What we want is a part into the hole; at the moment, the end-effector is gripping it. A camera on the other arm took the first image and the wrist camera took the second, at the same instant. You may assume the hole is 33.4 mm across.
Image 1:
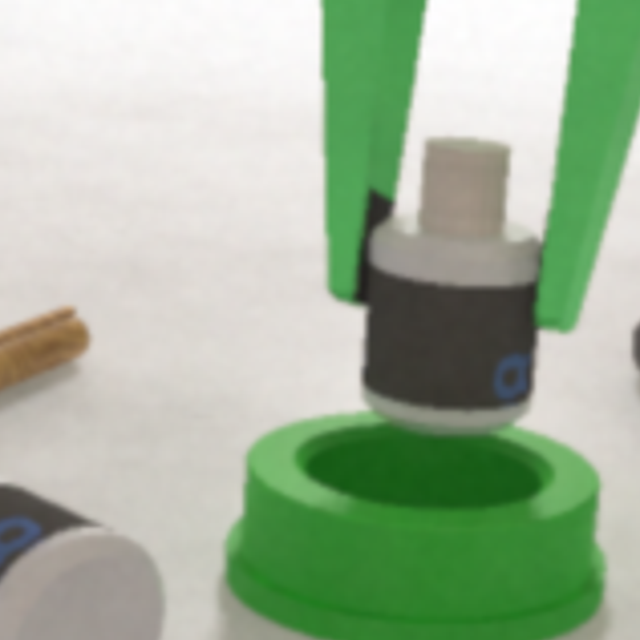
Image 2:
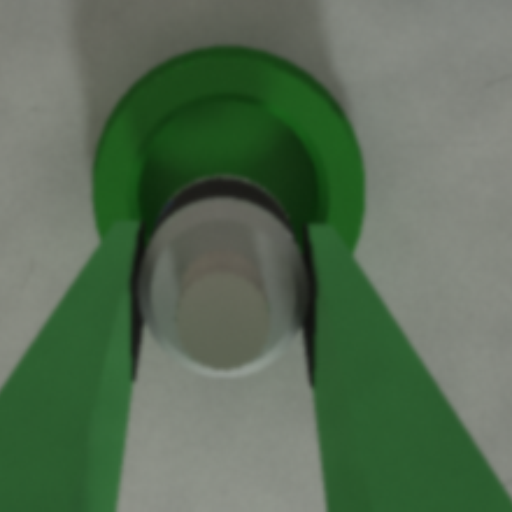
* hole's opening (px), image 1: [425, 463]
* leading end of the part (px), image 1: [445, 412]
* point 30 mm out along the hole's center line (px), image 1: [442, 257]
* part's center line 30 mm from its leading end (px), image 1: [462, 209]
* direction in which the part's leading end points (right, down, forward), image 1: [-0.09, 0.98, 0.19]
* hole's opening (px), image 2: [227, 195]
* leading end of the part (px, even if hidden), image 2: [223, 245]
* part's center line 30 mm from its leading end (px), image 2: [222, 298]
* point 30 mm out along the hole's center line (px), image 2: [228, 232]
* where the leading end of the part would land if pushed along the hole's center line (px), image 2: [223, 238]
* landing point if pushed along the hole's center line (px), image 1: [442, 448]
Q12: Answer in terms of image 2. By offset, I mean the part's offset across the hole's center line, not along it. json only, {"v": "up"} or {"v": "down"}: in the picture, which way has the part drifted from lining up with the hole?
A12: {"v": "down"}
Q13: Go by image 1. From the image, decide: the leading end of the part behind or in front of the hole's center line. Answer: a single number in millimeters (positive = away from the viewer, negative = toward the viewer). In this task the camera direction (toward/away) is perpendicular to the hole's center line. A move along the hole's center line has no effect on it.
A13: 7.4
